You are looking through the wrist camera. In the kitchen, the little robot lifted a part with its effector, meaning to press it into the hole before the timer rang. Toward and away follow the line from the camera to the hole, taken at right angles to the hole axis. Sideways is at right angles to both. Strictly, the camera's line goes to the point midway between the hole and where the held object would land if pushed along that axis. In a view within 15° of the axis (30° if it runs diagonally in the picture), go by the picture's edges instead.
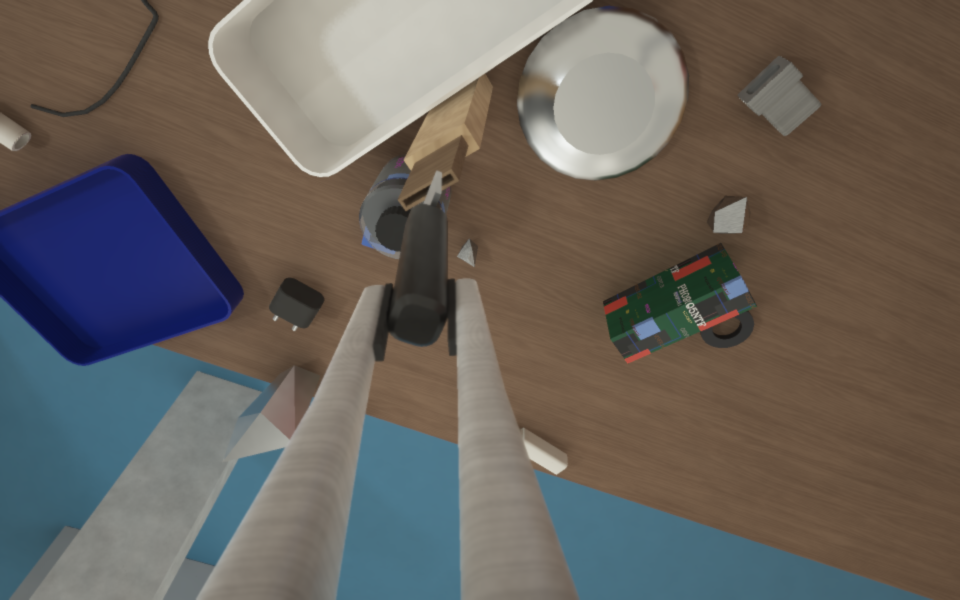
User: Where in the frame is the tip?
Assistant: [429, 192]

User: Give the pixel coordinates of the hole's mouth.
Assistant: [427, 190]

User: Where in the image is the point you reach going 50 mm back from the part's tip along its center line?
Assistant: [425, 236]

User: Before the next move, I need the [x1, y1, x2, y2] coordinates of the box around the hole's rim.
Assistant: [402, 173, 454, 206]

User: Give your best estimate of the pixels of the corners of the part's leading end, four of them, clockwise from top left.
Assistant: [434, 175], [436, 176], [424, 208], [421, 207]

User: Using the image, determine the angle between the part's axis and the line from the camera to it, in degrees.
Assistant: 18.5 degrees

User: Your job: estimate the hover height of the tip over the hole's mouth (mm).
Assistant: 6 mm

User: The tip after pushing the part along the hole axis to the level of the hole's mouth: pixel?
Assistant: [431, 187]

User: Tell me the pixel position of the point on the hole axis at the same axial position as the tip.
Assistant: [426, 195]

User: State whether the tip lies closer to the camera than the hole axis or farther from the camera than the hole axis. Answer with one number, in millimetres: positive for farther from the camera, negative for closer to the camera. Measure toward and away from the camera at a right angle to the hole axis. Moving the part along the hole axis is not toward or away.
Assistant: -2

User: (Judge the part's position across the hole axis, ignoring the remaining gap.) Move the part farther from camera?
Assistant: Yes

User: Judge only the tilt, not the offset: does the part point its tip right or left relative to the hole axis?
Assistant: left

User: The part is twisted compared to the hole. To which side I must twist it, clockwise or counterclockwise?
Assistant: Clockwise

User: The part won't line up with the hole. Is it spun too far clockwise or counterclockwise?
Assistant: It's spun 35.4° too far counterclockwise.

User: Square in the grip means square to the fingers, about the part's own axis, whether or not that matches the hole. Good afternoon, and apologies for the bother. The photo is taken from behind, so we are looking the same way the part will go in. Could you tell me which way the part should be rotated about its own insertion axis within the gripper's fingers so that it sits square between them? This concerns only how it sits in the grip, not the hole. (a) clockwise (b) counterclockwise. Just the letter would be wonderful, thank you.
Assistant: b

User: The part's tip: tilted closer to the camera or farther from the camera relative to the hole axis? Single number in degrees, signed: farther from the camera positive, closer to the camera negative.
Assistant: 7.3

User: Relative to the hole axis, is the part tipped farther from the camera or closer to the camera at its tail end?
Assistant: closer

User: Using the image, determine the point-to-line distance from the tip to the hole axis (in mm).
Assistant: 2 mm
